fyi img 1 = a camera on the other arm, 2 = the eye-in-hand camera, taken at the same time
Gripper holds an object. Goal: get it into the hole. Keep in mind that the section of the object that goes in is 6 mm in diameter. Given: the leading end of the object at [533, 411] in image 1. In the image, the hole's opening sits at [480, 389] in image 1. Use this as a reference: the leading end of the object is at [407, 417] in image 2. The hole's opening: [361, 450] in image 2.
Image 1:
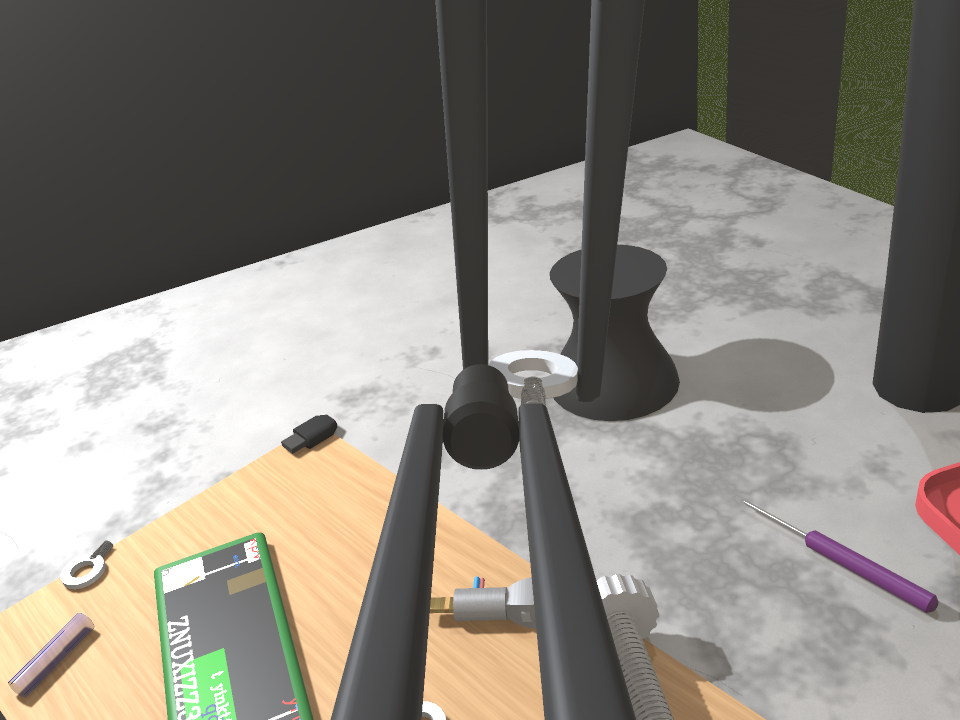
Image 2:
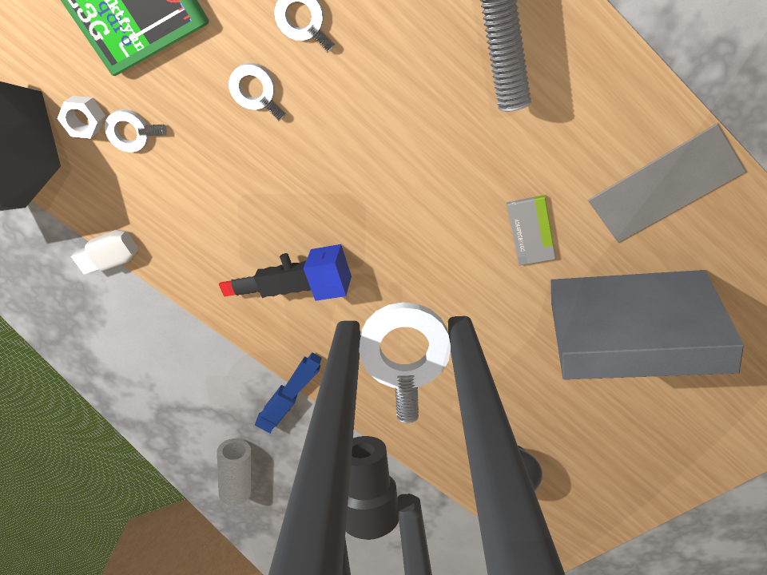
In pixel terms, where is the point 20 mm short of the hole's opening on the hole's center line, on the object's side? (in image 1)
[480, 355]
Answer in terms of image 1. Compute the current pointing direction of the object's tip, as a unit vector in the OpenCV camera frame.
[-0.05, 0.39, -0.92]
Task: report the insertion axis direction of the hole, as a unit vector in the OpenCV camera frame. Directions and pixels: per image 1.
[-0.01, 0.39, -0.92]
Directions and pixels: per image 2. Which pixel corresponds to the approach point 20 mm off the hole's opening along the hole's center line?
[353, 384]
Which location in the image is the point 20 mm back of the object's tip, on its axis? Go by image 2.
[404, 351]
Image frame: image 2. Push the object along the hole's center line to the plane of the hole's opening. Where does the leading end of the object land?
[408, 429]
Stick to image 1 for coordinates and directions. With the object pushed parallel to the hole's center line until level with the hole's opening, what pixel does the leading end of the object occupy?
[534, 419]
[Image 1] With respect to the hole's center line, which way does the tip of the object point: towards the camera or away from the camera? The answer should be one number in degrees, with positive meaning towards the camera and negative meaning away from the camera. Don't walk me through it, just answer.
0
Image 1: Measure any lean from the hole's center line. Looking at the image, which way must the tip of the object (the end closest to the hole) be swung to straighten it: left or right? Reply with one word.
right
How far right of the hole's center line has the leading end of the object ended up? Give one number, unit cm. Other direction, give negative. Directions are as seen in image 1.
1.2
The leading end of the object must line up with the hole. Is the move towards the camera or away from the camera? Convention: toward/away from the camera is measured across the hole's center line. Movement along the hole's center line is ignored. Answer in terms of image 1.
towards
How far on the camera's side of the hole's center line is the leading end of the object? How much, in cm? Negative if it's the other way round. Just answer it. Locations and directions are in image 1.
-0.9
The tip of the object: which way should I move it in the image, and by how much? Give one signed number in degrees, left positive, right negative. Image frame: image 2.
-3°
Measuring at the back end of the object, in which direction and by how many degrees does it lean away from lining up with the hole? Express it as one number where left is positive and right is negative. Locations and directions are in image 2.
-3°
